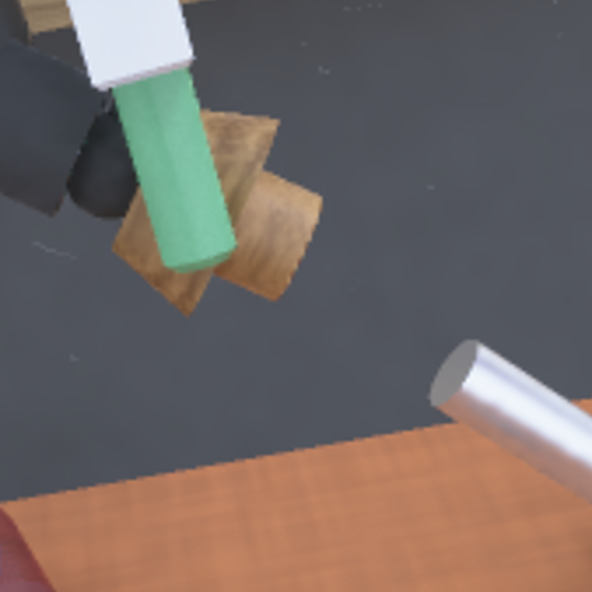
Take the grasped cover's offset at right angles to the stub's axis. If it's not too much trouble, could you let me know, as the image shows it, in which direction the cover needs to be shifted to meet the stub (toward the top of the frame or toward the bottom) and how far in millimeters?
Toward the bottom of the frame, 3.3 mm
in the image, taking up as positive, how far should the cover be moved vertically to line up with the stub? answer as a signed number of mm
-3.3 mm
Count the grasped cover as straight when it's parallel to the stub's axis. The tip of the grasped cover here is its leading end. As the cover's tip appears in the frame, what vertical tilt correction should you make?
Tip tilted down
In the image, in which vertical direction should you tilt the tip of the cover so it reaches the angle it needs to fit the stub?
Down
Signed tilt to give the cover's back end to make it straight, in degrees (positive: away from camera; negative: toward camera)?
-7°
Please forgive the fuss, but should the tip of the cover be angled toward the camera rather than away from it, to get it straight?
No
